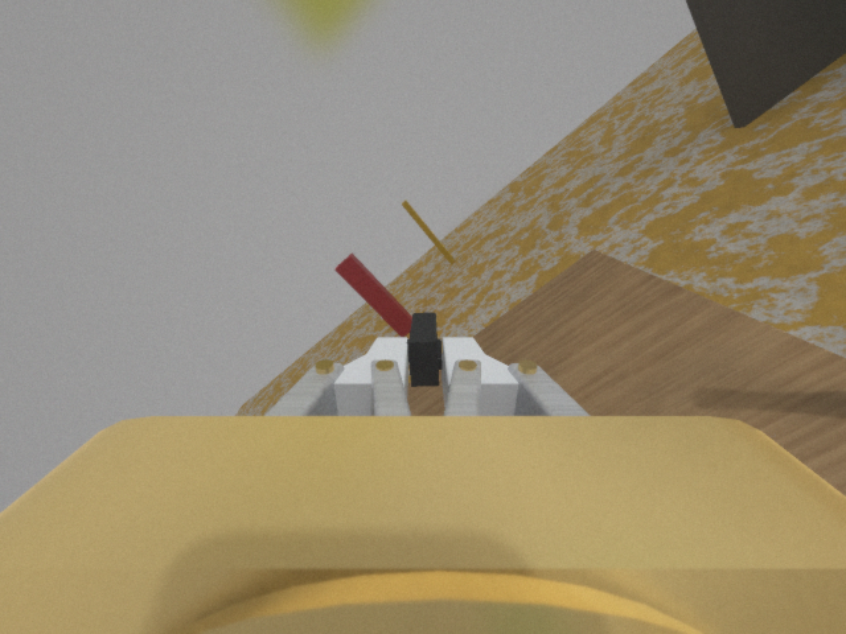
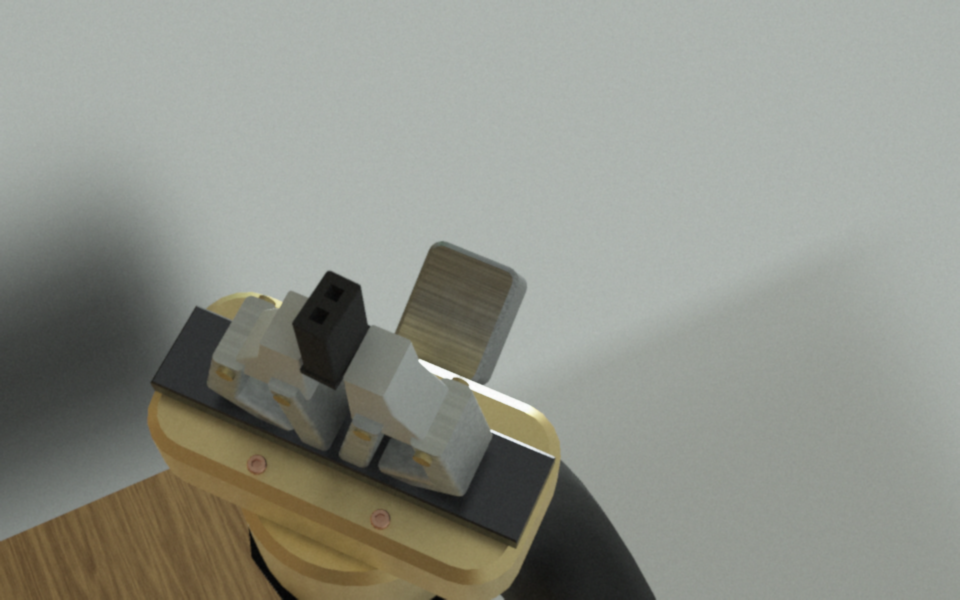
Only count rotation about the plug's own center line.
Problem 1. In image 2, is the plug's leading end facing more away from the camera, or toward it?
Toward
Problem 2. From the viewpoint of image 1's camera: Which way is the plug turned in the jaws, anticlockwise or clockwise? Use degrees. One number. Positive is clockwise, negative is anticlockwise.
-4
